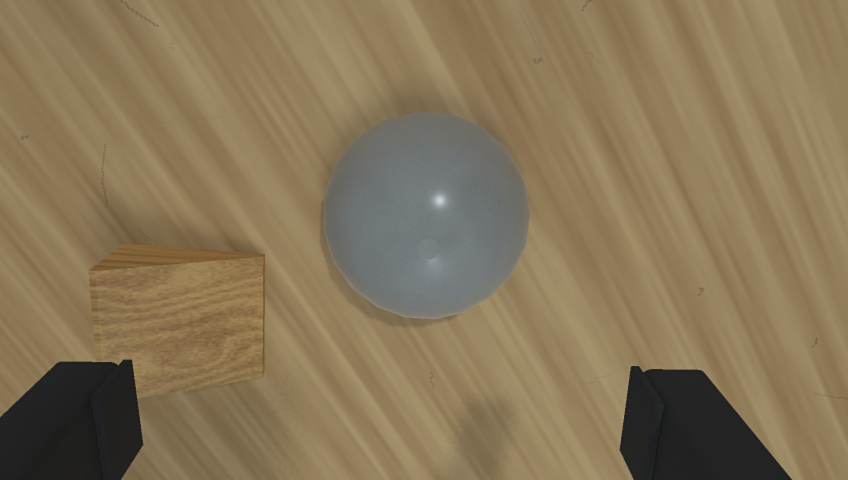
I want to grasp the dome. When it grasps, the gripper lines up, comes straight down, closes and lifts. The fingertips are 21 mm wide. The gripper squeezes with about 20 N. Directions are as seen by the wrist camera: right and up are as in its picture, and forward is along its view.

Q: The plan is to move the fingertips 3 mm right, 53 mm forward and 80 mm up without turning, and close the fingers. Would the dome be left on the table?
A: Yes.

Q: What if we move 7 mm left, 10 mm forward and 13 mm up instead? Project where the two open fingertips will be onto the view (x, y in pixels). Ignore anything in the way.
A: (127, 331) and (581, 337)

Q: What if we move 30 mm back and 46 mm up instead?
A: (58, 164) and (680, 176)

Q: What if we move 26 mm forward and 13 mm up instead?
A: (184, 323) and (592, 328)
